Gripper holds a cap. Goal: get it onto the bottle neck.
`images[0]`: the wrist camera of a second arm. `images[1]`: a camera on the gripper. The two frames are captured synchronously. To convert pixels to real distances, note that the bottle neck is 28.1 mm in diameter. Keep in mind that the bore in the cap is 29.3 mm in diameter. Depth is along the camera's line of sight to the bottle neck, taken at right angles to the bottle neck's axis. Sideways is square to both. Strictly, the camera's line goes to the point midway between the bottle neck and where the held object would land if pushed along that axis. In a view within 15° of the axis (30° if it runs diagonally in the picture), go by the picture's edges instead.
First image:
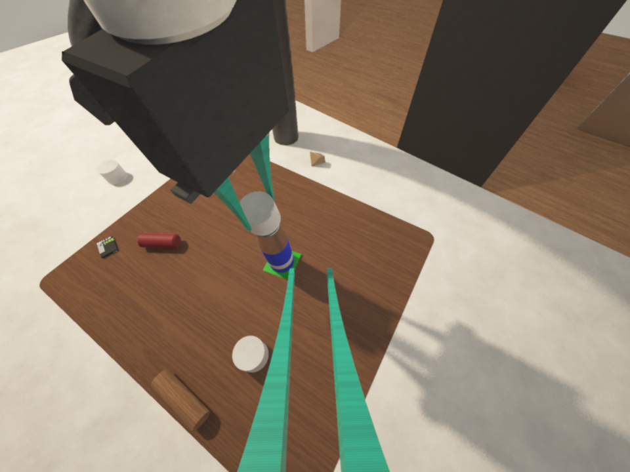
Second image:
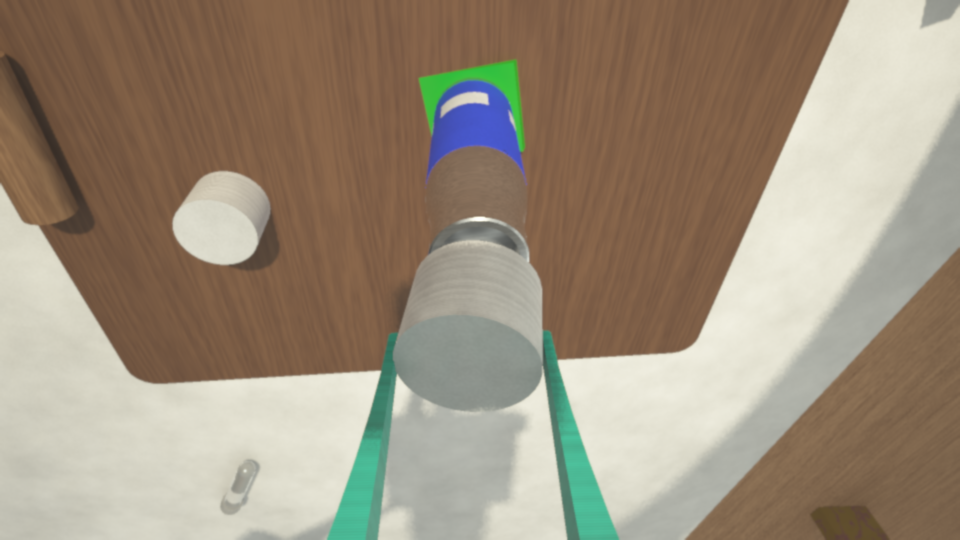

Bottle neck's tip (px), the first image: (265, 224)
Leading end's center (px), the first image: (263, 219)
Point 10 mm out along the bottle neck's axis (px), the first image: (263, 219)
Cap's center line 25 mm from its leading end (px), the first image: (255, 207)
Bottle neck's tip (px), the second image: (478, 261)
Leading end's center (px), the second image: (477, 291)
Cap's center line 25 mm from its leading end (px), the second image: (467, 367)
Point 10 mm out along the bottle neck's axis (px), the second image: (479, 284)
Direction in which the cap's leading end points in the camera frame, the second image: [0.09, -0.64, 0.77]
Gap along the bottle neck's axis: 11 mm
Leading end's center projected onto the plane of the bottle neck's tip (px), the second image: (476, 264)
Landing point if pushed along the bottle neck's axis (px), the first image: (266, 225)

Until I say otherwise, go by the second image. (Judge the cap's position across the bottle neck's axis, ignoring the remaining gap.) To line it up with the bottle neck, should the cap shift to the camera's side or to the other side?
the camera's side

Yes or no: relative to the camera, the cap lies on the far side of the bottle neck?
Yes

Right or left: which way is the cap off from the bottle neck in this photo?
It's off to the left.

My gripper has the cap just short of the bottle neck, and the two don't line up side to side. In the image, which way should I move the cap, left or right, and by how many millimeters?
Right, 1 mm

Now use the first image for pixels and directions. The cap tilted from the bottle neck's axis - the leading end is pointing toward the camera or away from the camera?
Away

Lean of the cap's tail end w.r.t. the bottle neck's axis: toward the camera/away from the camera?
Toward
